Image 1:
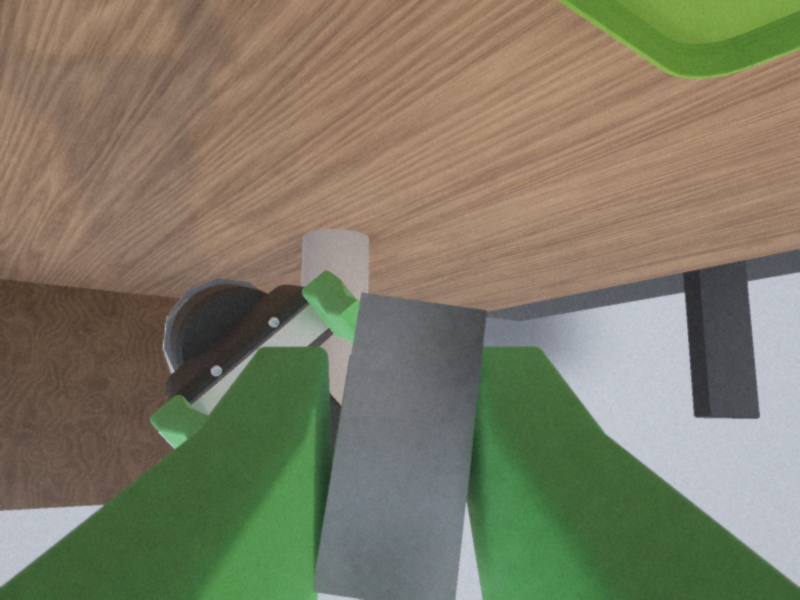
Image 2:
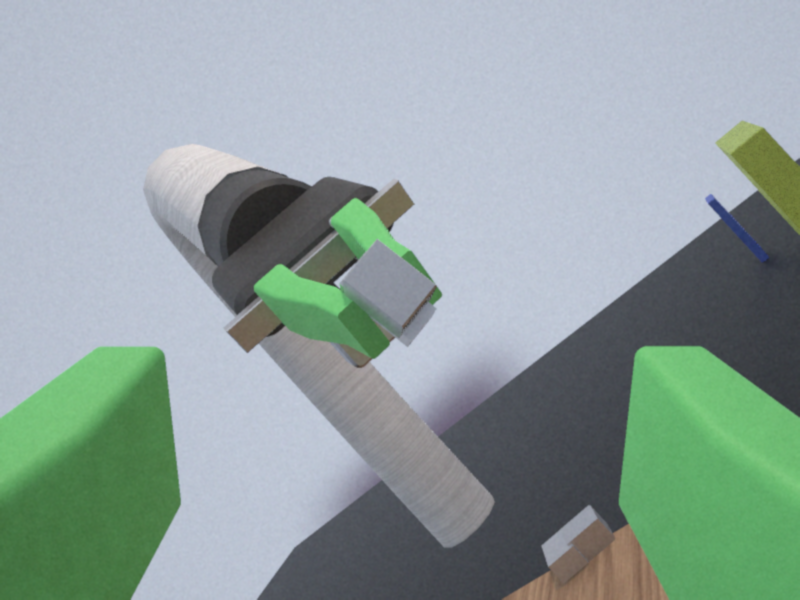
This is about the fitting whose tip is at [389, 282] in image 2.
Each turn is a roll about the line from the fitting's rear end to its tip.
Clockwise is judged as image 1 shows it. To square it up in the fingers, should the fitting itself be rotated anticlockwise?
yes
